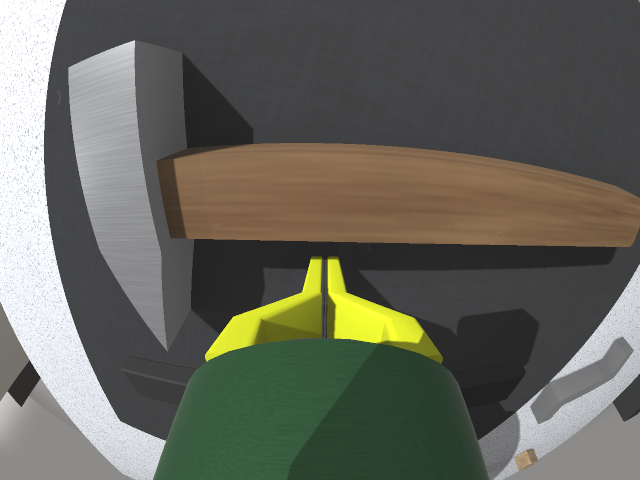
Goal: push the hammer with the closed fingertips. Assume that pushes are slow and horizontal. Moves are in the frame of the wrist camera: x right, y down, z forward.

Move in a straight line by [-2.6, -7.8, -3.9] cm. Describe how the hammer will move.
It slides, and turns counterclockwise by about 60° (seen from above).

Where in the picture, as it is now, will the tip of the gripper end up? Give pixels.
[244, 46]

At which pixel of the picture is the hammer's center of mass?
[170, 183]

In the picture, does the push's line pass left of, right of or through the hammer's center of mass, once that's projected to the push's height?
Right of it

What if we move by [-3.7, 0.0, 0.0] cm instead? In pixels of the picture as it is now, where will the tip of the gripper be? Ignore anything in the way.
[236, 279]

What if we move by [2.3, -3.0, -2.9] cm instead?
[401, 195]

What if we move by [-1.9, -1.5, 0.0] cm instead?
[277, 242]

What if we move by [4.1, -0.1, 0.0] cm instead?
[421, 277]

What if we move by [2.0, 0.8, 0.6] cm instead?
[370, 294]
